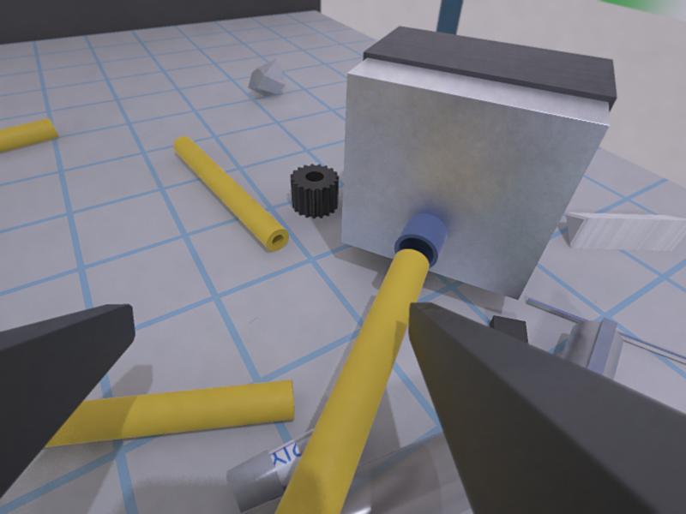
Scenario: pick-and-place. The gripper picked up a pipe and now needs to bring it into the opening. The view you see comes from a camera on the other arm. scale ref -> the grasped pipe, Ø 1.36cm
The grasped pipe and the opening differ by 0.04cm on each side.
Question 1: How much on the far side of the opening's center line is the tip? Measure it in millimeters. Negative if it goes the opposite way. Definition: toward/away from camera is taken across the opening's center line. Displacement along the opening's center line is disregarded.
0
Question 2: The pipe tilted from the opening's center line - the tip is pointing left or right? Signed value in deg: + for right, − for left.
-2
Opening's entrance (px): (415, 252)
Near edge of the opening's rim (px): (421, 239)
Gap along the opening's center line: 7 mm
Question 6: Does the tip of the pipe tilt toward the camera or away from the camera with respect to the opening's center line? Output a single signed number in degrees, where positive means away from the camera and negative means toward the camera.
+1
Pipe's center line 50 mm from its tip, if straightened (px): (360, 368)
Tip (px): (411, 263)
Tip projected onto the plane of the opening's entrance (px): (416, 252)
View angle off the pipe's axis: 44°
